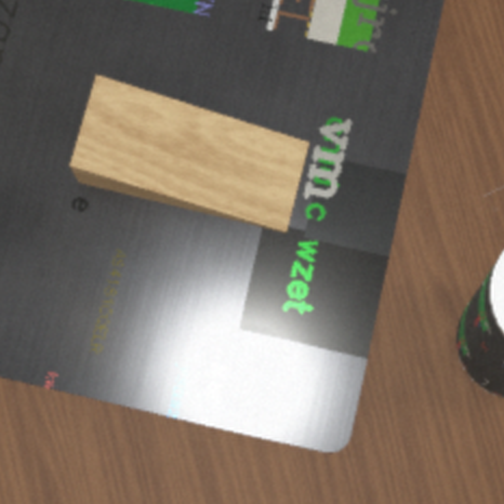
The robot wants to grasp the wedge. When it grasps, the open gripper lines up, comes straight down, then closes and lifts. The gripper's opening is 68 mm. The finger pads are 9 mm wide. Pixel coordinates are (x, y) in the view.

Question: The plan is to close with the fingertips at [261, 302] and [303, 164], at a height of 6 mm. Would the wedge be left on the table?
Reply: Yes.
